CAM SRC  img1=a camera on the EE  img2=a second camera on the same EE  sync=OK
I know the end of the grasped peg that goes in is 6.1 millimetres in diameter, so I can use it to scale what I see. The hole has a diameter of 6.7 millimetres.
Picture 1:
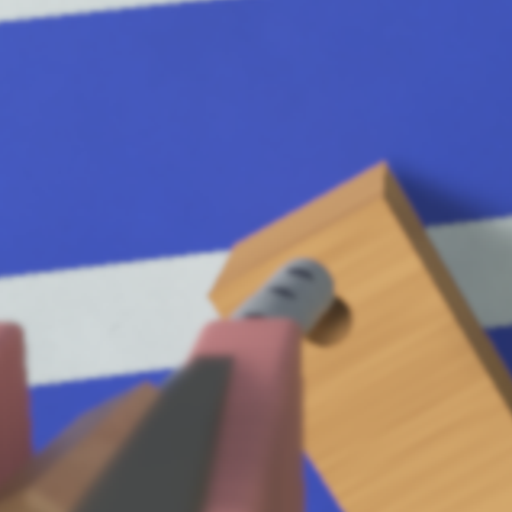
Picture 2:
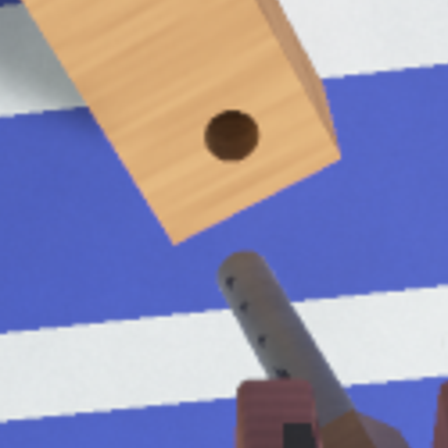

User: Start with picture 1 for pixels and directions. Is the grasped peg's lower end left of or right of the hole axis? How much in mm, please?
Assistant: Left, 0.5 mm
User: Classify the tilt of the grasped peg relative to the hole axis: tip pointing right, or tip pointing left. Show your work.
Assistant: Tip at (306, 286)
10 mm back along its center line: (278, 316)
If it were straight, that would be at (298, 313)
The difference has a component of 20.9 px left
At about 10.97 px/mm, that's 20.9 / 10.97 = 1.9 mm
Its back end leans asin(1.9 / 10) = 11° that way, so its tip points right
Answer: Right
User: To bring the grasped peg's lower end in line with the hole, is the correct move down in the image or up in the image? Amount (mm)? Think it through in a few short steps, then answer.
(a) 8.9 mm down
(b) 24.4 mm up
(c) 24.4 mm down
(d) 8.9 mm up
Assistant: Tip at (306, 286), hole at (324, 319)
Gap along the axis ≈ 18.9 mm
Pushed straight in, it lands at (317, 244)
Its miss has a component of 75.7 px up in the image
Scale that way ≈ 8.46 px/mm
Offset = 75.7 / 8.46 = 8.9 mm
Answer: a
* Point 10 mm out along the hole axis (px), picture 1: (319, 345)
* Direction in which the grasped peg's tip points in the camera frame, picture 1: [0.10, -0.24, 0.97]
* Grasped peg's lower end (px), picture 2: (242, 273)
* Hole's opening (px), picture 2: (231, 136)
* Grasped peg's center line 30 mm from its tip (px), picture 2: (314, 399)
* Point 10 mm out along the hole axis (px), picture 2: (235, 169)
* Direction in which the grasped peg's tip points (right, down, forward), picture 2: [-0.18, -0.53, 0.83]
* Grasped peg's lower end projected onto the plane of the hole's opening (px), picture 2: (234, 204)
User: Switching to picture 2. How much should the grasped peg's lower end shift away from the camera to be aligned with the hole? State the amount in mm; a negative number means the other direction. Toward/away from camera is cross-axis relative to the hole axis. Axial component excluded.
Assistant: -8.9
